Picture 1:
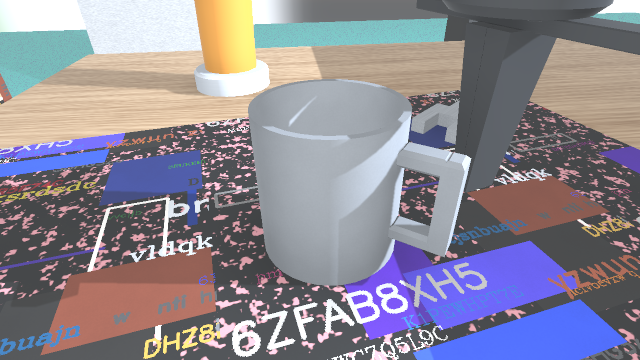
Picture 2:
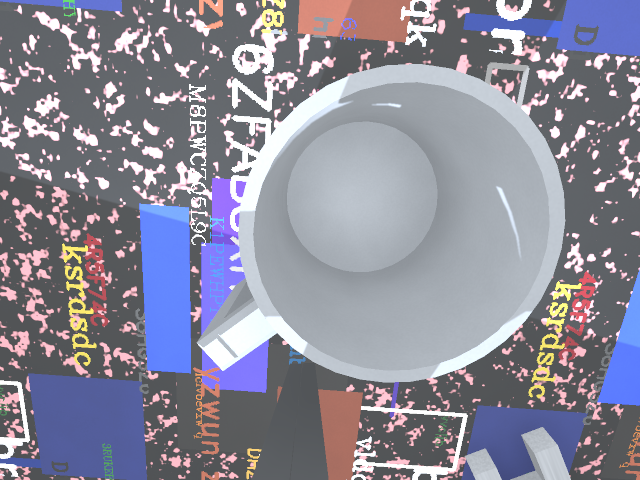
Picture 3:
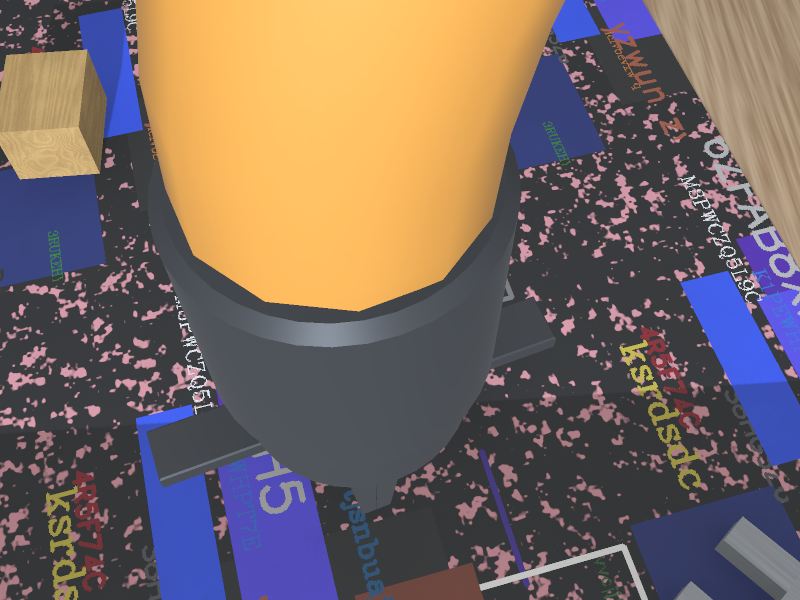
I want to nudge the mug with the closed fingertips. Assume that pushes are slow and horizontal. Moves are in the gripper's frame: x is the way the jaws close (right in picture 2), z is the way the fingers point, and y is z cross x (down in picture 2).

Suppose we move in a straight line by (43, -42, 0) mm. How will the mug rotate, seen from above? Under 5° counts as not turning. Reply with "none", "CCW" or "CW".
CCW

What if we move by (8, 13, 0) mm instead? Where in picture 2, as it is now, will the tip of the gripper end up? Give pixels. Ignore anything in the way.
(323, 405)

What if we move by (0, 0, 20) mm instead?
(305, 354)
